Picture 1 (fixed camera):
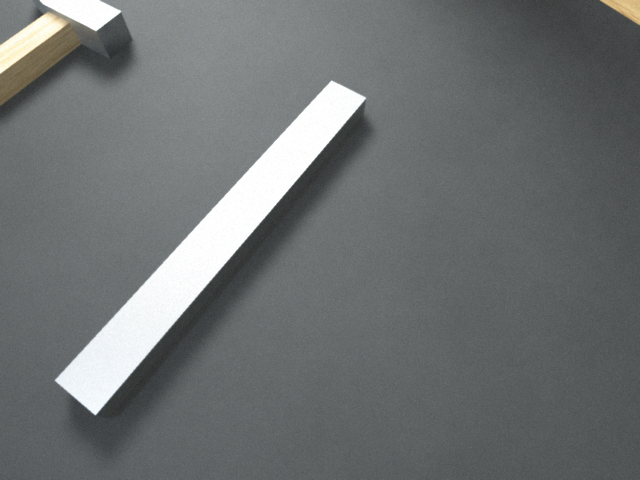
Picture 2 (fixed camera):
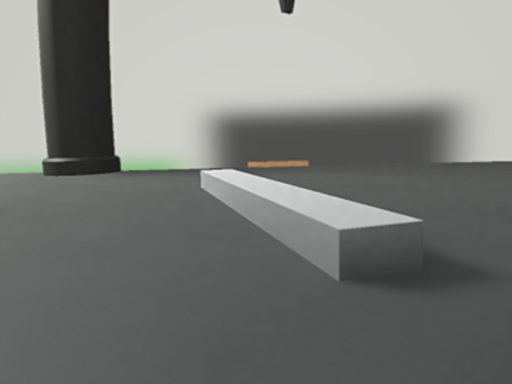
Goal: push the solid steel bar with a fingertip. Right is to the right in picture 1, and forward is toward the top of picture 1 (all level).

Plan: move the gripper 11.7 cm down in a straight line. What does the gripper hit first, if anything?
Nothing
